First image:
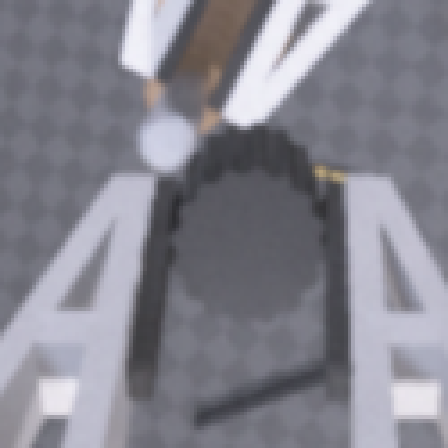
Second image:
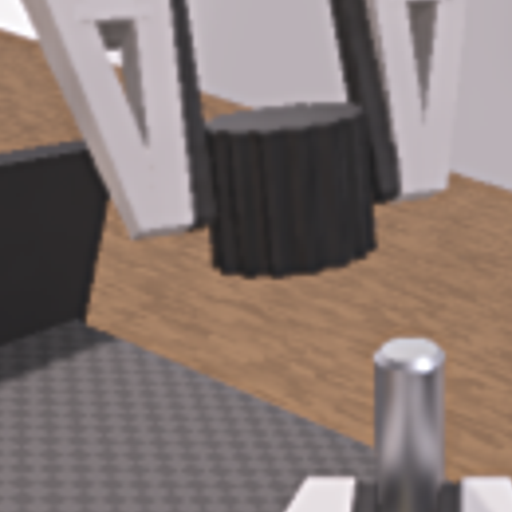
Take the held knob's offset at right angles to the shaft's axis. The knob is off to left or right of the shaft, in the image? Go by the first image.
Right

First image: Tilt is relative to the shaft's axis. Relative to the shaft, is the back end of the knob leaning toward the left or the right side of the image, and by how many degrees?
Toward the right side, 3.8 degrees

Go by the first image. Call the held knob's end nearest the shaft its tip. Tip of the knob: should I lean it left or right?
Right.

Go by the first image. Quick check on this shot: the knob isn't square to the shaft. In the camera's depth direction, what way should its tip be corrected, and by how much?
Away from the camera, 4.2°

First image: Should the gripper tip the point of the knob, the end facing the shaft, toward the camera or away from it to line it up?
Away from it

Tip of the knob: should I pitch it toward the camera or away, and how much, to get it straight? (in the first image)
Away, 4.2°
